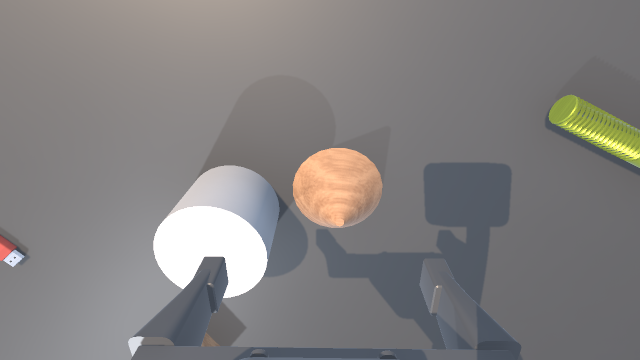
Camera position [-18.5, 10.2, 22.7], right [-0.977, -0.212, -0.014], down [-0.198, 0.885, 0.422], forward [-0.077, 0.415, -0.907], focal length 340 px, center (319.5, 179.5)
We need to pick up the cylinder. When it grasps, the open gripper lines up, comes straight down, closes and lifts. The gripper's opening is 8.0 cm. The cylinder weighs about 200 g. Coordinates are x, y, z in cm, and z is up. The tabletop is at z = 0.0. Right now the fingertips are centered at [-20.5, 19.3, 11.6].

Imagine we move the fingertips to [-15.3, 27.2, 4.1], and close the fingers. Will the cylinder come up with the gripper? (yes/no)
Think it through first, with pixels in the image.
Open fingertips: [169, 274] and [284, 275]
Their height above the table: 4.1 cm
Way in: clear.
The fingers overlap it by 1.9 cm from their tips.
They meet a corner or a slope.
That's too steep for friction to hold.
Answer: no

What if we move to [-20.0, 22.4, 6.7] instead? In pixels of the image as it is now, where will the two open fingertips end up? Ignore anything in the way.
[235, 254] and [373, 255]

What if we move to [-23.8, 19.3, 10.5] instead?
[305, 267] and [484, 269]

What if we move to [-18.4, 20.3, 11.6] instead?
[174, 280] and [364, 282]

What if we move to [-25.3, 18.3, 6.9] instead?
[341, 213] and [491, 214]
